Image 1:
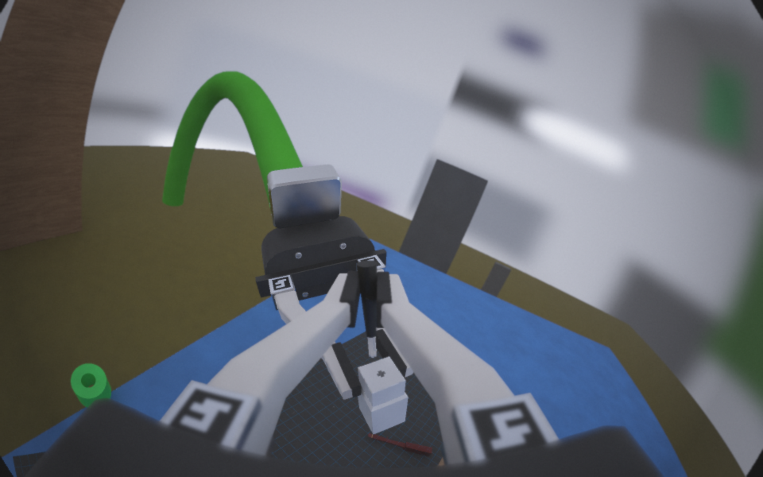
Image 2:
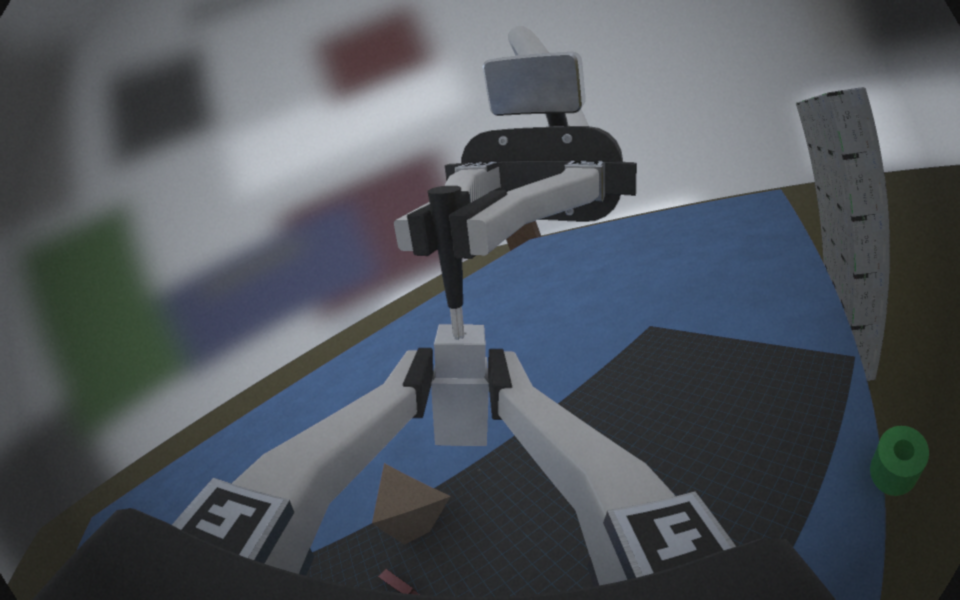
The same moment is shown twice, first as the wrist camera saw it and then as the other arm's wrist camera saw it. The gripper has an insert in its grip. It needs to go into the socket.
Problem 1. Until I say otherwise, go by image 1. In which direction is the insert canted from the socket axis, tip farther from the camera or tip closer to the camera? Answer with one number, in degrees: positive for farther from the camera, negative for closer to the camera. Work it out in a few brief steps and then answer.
If it were straight, the insert would be seen about 40° from end-on
It's seen about 54° from end-on
Its rear end leans 54 - 40 = 14° farther from the camera, so its tip points closer to the camera
So: -14
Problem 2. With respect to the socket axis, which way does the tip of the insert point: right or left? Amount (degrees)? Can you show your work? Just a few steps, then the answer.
Tip at [372, 355]
30 mm back along its center line: [369, 302]
If it were straight, that would be at [370, 311]
The difference has a component of 1.6 px left
At about 2.28 px/mm, that's 1.6 / 2.28 = 0.7 mm
Its rear end leans asin(0.7 / 30) = 1° that way, so its tip points right
So: Right, 1°
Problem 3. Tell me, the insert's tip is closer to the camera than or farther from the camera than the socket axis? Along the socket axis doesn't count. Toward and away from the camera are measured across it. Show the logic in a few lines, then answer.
Image 1: tip at [372, 355], socket at [381, 373]
Image 2: tip at [458, 336], socket at [460, 333]
Let g be the gap along the axis, d the offset away from image 1's camera, and s the offset to the right in image 1
s ≈ -3.8 mm
In image 1 it looks 9.2 mm out along the axis: 0.59 g + 0.81 d + 0.02 s = 9.2
In image 2 it looks -1.2 mm out along the axis: 0.92 g - 0.36 d + 0.17 s = -1.2
Solving: g = 3.0 mm, d = 9.3 mm
So: Farther
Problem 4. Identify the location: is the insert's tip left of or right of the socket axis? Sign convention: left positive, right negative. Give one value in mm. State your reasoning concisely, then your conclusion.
Tip at [372, 355], socket at [381, 373]
Gap along the axis ≈ 3.1 mm
Pushed straight in, it lands at [373, 359]
Its miss has a component of 7.7 px left
Scale that way ≈ 2.05 px/mm
Offset = 7.7 / 2.05 = 3.8 mm
So: 3.8
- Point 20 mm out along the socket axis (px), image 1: [380, 347]
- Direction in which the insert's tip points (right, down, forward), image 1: [0.04, 0.98, 0.19]
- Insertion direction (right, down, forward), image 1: [0.01, 0.91, 0.42]
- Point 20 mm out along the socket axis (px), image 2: [460, 279]
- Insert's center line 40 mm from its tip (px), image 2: [447, 218]
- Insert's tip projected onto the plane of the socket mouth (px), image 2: [459, 345]
